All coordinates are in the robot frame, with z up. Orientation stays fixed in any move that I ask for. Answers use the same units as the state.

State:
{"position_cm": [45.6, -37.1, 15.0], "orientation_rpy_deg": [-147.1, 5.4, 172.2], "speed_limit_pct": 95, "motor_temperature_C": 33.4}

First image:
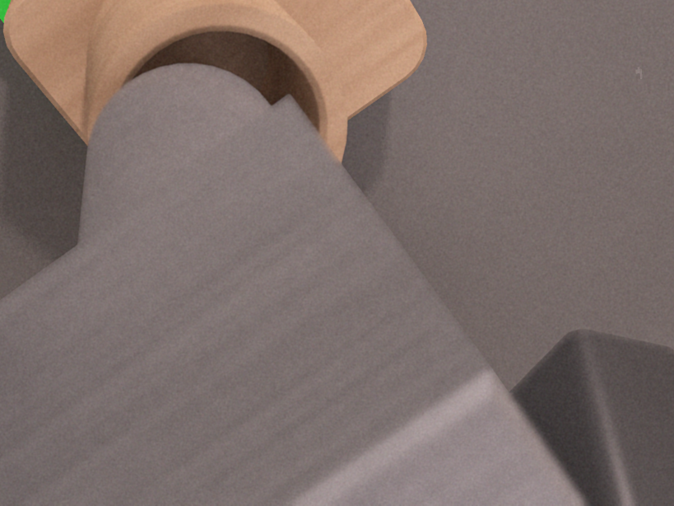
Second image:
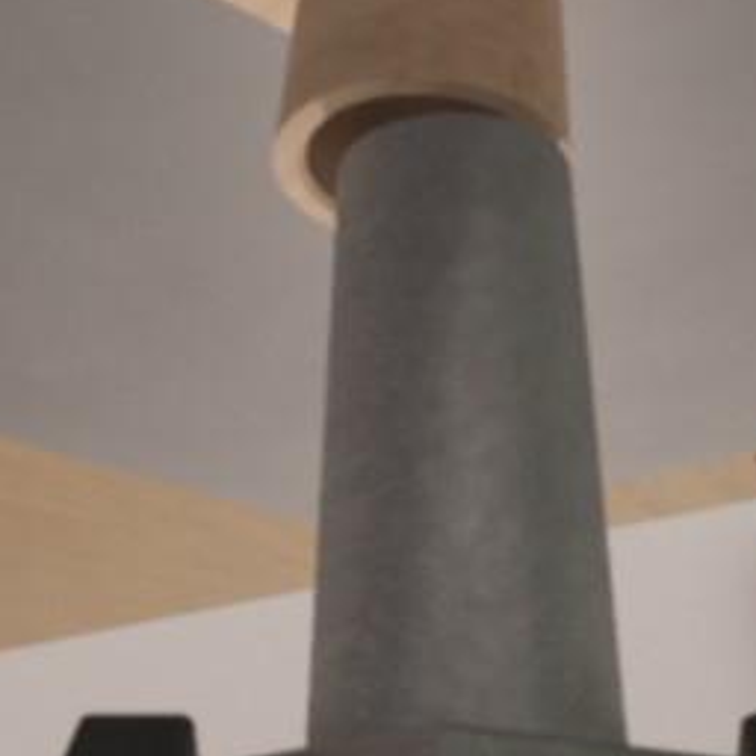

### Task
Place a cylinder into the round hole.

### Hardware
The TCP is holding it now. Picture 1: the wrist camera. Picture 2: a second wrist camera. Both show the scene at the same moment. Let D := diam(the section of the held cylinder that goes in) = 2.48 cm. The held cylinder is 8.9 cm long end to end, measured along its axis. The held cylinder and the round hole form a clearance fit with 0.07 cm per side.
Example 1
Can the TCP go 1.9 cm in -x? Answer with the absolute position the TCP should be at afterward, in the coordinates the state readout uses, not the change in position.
[43.7, -37.1, 15.0]
